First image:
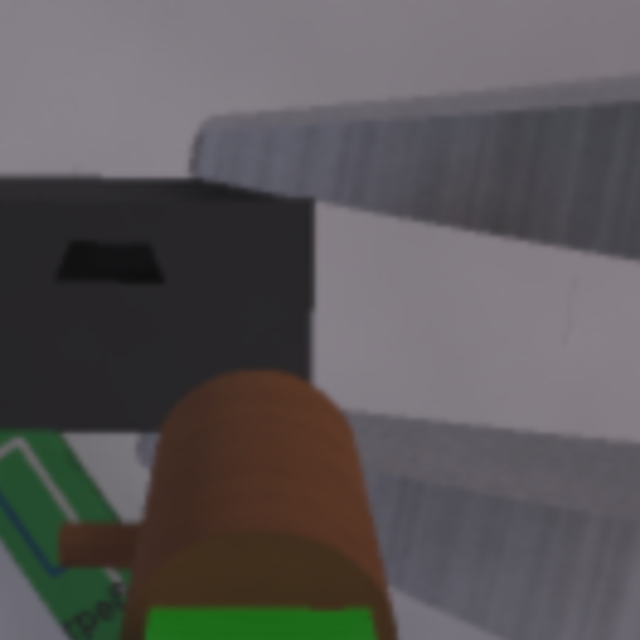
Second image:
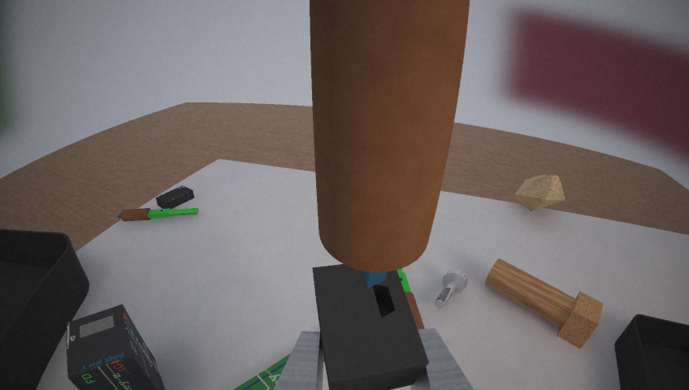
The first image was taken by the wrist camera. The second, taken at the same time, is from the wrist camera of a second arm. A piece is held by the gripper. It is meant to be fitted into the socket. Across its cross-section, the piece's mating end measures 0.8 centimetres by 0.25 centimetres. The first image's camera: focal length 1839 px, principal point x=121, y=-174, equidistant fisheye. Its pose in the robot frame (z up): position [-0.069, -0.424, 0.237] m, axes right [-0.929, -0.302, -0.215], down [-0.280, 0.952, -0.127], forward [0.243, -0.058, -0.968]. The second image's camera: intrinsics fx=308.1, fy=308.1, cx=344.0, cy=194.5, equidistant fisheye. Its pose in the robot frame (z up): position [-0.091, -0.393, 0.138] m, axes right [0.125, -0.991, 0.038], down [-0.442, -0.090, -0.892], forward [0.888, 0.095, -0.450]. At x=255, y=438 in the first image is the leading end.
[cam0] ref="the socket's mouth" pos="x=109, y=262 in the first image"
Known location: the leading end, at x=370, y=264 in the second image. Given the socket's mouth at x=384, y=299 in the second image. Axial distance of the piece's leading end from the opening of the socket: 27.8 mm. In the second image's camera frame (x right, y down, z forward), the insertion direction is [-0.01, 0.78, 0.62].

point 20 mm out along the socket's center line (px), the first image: x=101, y=308
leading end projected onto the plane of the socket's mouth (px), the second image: x=359, y=348

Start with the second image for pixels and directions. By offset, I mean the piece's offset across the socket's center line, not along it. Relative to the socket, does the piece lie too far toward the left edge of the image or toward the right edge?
It lies too far toward the left edge.

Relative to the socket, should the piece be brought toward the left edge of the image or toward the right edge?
It should be brought toward the right edge.
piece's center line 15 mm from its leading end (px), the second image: x=379, y=165
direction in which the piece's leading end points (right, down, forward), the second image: [-0.01, 0.81, 0.58]
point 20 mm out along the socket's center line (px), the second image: x=395, y=239

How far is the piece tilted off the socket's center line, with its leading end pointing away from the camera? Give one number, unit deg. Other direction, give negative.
-2

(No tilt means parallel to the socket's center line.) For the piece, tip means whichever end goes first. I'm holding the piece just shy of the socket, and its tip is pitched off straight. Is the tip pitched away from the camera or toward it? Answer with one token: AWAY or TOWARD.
TOWARD
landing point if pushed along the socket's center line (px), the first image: x=239, y=352
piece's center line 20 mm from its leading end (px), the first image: x=257, y=525

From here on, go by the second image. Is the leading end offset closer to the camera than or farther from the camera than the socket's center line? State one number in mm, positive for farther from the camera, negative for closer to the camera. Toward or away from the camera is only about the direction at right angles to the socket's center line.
-13.0
